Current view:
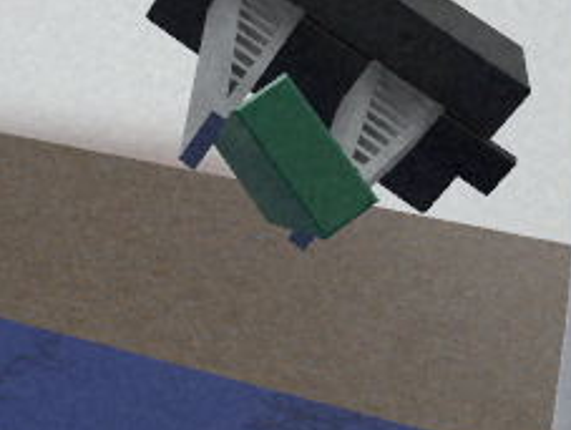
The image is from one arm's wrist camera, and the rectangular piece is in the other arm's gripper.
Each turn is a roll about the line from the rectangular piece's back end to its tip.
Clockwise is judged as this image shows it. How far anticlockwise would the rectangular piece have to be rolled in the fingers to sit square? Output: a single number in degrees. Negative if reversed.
19

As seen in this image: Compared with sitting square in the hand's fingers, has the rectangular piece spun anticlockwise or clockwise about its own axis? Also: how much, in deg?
Clockwise, 19°

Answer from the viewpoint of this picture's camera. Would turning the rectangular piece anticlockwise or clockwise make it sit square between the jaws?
Anticlockwise
